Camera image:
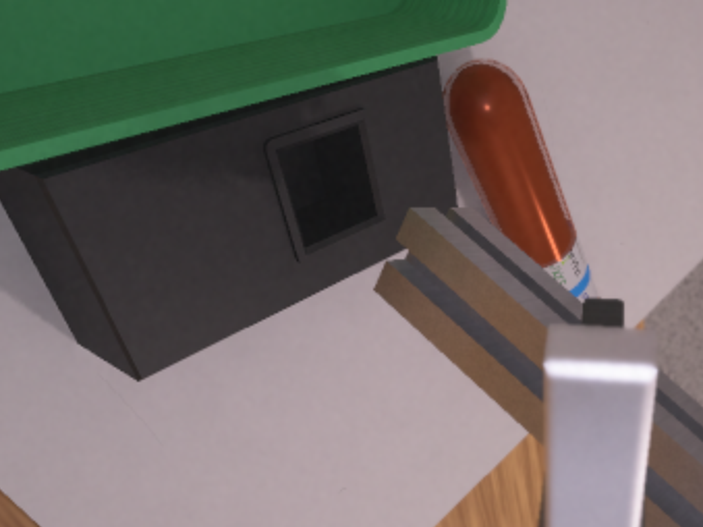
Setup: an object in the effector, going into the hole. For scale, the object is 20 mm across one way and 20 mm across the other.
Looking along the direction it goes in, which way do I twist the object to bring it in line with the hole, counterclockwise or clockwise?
Twist it 22° counterclockwise.

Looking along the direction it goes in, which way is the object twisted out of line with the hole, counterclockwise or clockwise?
It's twisted 22° clockwise out of line.

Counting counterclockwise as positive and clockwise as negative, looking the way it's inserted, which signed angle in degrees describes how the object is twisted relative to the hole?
-22°

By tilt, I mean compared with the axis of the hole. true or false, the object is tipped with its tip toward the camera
true

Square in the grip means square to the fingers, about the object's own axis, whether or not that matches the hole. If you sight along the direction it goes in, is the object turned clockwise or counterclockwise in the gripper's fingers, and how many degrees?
Clockwise, 22 degrees

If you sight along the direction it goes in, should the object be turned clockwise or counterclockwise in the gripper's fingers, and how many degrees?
Counterclockwise, 22 degrees

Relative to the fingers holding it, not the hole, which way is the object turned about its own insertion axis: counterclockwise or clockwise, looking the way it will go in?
Clockwise

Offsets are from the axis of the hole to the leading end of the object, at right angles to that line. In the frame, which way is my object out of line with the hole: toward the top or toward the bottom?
bottom

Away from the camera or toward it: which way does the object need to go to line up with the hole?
toward

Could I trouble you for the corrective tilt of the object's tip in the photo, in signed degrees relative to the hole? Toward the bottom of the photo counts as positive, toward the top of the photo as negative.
+20°
